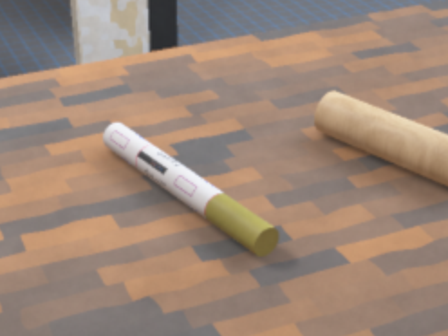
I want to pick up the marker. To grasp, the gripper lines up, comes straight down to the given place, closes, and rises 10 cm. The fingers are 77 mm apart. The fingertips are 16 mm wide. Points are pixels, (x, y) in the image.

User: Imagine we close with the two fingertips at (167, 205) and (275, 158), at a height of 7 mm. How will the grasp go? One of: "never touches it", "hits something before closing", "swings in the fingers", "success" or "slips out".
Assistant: success
